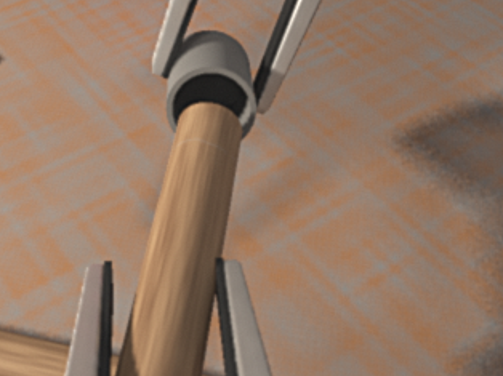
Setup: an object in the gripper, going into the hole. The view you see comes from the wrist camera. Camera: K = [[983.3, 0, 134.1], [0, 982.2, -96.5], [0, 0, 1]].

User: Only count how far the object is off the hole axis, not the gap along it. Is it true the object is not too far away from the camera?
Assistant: No

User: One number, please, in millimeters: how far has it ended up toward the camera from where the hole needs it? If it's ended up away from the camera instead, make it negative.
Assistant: -2 mm

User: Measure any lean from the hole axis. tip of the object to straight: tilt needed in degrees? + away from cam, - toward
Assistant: +16°

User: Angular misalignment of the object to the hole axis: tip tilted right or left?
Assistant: right

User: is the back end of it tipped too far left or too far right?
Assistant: left

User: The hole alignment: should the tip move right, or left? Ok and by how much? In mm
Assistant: 0 mm

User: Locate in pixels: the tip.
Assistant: (210, 128)

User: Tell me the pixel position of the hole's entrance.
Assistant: (211, 109)

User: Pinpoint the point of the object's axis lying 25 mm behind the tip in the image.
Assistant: (191, 216)

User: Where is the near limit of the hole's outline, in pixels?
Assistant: (209, 72)

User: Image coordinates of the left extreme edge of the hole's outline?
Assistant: (171, 110)

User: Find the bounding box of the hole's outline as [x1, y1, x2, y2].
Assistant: [171, 72, 250, 145]

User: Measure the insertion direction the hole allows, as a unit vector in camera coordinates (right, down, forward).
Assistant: [0.06, -0.20, 0.98]

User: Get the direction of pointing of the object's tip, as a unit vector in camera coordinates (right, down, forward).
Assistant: [0.21, -0.47, 0.86]

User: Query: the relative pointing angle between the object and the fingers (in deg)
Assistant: 17

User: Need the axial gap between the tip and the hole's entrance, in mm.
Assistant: 4

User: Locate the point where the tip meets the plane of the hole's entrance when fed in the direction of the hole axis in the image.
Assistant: (209, 120)
